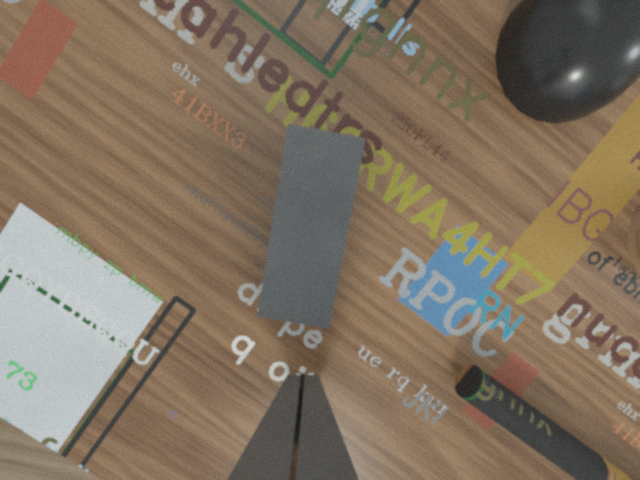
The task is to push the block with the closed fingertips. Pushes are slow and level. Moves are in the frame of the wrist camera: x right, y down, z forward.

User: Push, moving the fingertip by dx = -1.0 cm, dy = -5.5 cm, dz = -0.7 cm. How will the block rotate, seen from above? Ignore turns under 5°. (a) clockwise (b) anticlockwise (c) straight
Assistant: a
